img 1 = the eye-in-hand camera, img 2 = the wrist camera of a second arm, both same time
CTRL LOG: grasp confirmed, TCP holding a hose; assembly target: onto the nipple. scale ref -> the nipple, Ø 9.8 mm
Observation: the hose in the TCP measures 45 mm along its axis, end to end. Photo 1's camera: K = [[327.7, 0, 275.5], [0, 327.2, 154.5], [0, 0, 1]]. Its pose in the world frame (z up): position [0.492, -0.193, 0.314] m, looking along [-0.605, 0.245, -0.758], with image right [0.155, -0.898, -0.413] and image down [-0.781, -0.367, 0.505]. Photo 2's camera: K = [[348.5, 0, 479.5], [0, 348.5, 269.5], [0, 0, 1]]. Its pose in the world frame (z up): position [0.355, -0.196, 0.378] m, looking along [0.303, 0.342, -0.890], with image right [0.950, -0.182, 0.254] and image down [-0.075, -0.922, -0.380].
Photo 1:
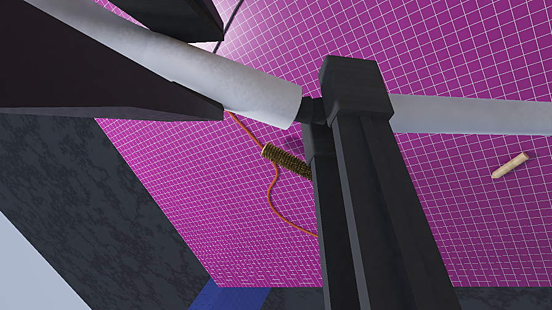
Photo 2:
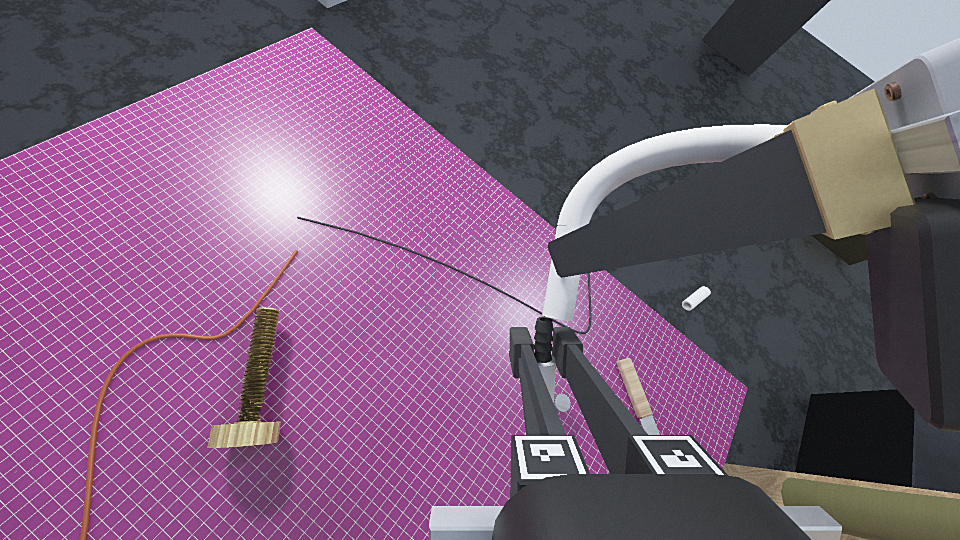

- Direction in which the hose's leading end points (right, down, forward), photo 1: [0.93, 0.29, 0.24]
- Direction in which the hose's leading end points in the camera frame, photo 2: [-0.16, 0.99, 0.00]
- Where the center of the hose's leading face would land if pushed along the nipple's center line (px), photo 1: [300, 108]
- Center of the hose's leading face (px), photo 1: [293, 108]
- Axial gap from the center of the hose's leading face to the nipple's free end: 2.4 mm

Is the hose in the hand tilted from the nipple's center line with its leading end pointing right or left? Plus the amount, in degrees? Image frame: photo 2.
Left, 6°

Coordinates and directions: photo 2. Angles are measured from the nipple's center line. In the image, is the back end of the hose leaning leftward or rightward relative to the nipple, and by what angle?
Rightward, 6°
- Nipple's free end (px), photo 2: [544, 319]
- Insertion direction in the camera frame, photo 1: [0.97, 0.00, 0.25]
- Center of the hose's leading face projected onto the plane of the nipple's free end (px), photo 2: [556, 322]
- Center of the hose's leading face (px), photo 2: [557, 318]
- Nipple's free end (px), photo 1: [293, 109]
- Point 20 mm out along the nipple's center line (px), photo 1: [235, 107]

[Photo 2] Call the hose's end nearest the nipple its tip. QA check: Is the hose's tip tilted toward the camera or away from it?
The tip is tilted 16° toward the camera.

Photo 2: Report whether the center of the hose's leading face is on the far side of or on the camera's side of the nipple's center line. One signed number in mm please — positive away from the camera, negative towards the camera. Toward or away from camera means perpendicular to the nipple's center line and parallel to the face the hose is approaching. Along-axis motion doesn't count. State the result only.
-2.9

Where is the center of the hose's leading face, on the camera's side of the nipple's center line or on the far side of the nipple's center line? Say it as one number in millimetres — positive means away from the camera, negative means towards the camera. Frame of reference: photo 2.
-2.9
